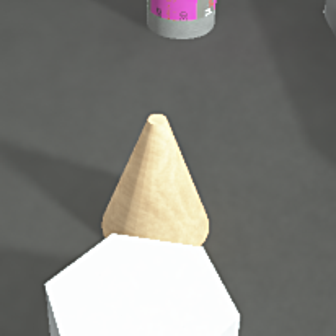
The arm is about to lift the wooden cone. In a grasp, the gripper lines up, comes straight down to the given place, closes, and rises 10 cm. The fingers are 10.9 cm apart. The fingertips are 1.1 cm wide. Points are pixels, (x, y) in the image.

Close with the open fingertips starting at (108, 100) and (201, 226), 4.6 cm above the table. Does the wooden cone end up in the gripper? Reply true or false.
true
